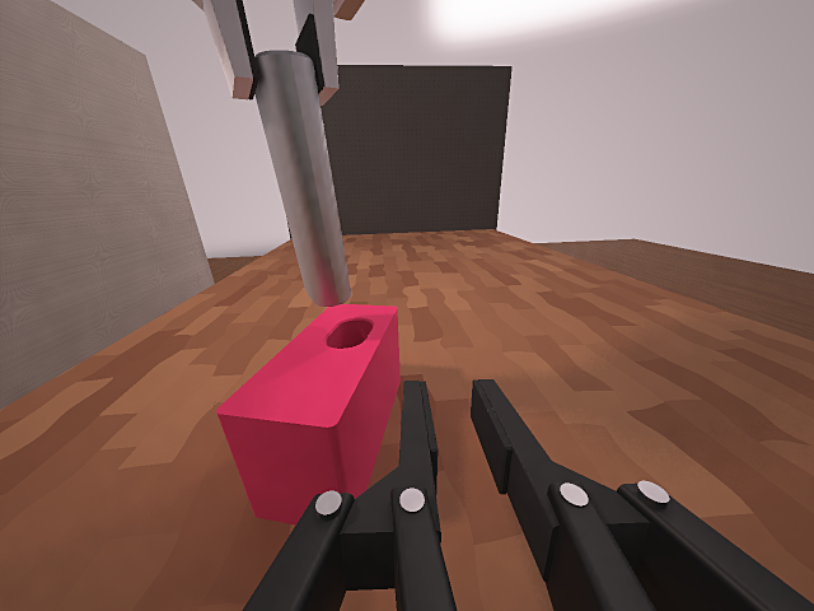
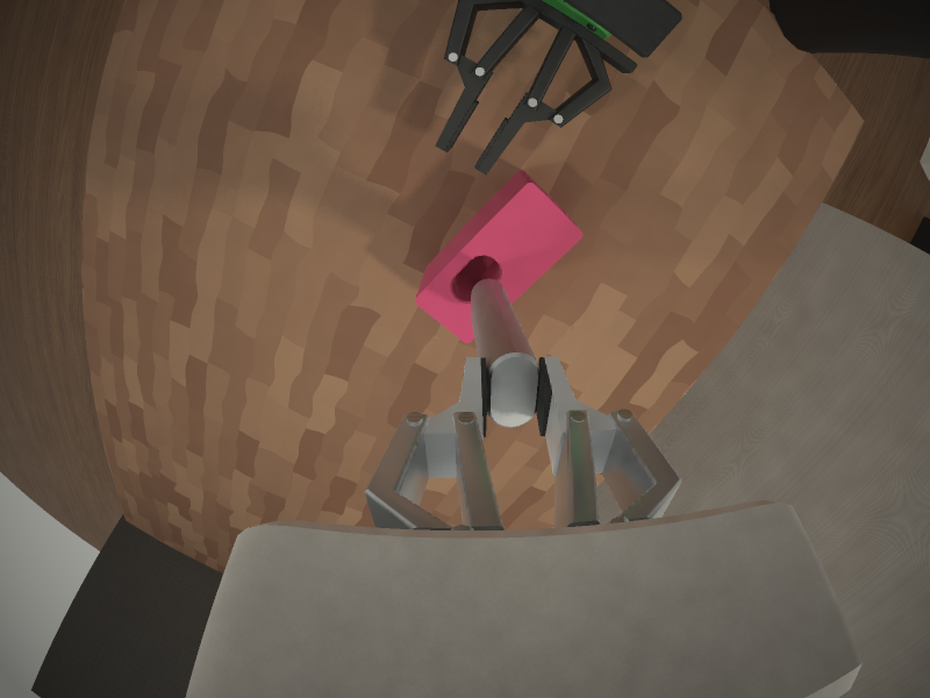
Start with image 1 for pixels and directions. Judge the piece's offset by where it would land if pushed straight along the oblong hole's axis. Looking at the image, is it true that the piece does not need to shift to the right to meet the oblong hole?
No
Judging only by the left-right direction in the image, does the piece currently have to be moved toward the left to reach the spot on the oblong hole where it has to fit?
No
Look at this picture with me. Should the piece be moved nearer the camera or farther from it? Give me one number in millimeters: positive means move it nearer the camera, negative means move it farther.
+4.4 mm
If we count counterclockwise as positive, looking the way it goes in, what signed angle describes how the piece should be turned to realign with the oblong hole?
-42°
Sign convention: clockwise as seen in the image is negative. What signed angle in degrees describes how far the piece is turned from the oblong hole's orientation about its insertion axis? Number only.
42
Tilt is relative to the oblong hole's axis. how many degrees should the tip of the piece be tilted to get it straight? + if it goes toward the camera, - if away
+7°
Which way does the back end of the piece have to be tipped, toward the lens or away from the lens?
Away from the lens
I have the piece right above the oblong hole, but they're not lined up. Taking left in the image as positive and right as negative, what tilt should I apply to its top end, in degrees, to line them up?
-3°
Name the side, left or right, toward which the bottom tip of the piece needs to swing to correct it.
left
